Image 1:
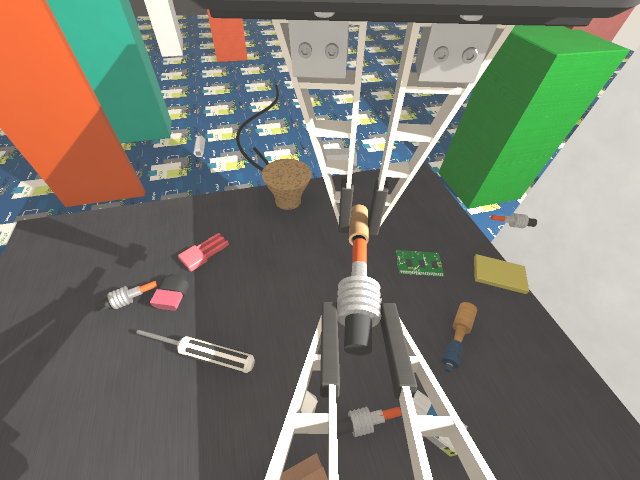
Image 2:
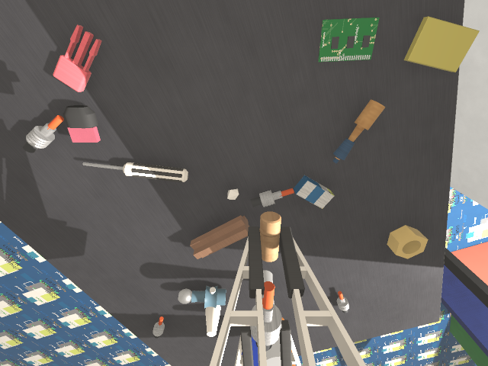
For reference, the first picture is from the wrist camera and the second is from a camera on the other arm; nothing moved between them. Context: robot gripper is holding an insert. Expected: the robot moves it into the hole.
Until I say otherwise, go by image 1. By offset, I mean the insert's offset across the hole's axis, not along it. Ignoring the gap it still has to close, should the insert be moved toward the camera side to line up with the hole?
No

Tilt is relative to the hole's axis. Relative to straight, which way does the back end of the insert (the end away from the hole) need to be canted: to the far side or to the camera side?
Camera side

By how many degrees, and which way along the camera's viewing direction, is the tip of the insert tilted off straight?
4° toward the camera
